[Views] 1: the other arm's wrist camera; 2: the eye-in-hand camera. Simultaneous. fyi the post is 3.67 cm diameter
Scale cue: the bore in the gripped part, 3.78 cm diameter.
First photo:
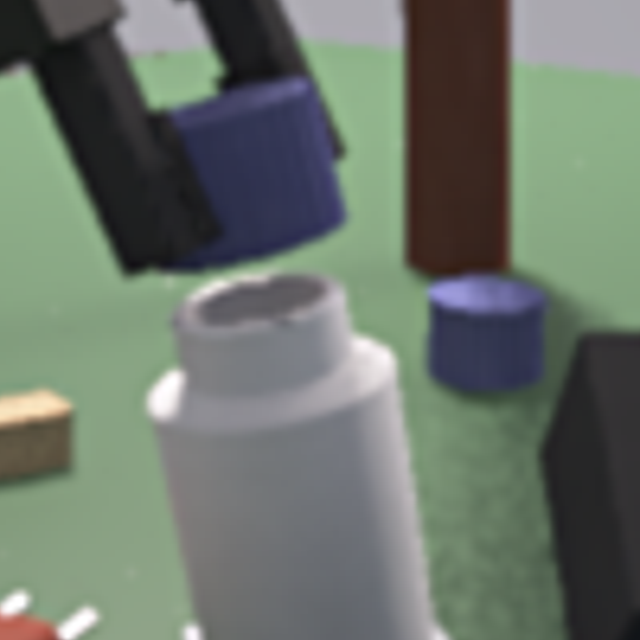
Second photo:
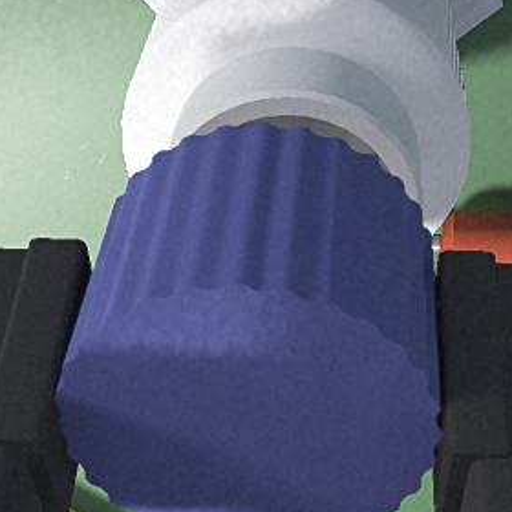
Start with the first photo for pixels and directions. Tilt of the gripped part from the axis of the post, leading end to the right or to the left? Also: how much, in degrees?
right, 4°

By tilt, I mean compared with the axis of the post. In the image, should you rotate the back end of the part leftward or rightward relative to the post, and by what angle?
Rightward, 4°

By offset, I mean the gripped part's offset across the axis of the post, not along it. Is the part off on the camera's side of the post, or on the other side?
the other side

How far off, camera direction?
1.6 mm too far from the camera.

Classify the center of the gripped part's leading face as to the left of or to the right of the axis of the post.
right

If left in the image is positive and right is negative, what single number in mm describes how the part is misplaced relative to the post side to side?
-1.2 mm

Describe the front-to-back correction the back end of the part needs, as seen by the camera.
Leaning toward the camera

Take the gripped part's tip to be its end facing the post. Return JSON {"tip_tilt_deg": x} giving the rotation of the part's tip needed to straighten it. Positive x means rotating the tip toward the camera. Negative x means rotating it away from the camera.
{"tip_tilt_deg": -4}
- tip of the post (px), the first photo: (255, 299)
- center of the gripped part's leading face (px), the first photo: (250, 242)
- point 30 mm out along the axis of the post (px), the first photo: (228, 160)
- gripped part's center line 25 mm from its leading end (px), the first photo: (219, 125)
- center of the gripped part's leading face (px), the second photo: (270, 260)
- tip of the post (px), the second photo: (290, 213)
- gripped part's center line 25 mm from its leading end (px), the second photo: (252, 403)
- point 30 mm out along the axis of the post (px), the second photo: (277, 350)
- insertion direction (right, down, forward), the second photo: [0.01, -0.55, 0.83]
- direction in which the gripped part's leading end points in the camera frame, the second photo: [0.03, -0.63, 0.78]
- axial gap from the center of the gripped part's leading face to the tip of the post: 11.9 mm
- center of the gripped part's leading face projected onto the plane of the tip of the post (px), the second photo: (276, 212)
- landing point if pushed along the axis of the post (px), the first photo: (260, 296)
